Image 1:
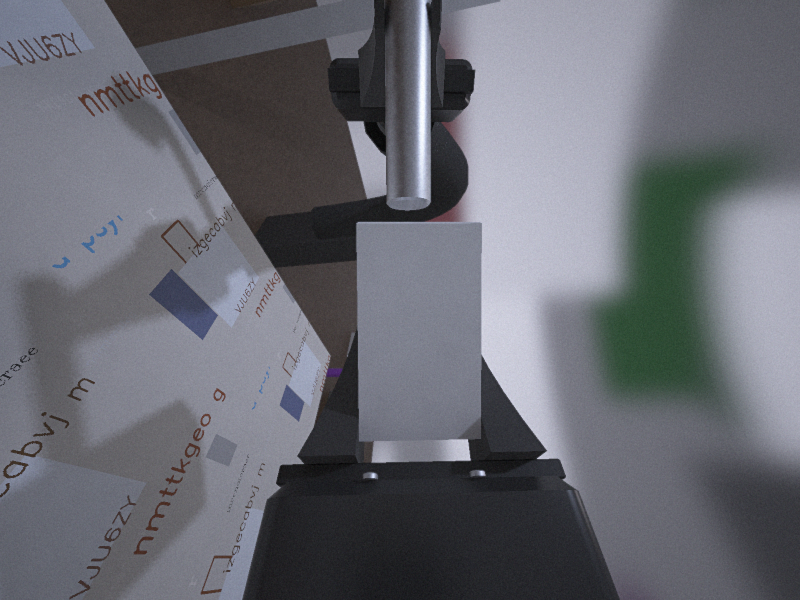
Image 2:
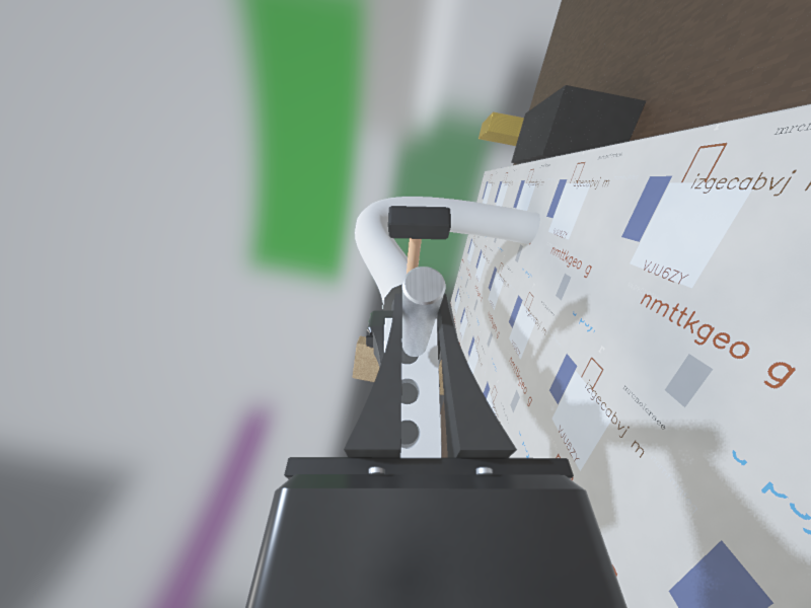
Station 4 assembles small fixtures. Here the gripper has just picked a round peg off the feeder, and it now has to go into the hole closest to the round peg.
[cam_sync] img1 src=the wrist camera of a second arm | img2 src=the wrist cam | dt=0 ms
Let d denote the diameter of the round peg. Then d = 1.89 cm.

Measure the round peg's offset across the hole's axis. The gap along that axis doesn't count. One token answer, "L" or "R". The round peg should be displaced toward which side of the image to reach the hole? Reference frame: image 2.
L

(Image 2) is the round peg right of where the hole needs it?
yes

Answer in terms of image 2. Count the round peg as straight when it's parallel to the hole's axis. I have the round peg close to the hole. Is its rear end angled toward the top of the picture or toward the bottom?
Top

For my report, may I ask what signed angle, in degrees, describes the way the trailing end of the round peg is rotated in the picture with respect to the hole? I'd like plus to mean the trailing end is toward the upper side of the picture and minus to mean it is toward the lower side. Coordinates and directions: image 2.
+2°

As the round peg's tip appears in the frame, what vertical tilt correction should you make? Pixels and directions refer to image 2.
Tip tilted up

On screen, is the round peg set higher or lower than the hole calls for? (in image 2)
higher

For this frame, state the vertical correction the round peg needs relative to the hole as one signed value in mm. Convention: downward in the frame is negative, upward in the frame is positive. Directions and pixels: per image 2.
-3.2 mm

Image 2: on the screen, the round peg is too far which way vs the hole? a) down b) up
b
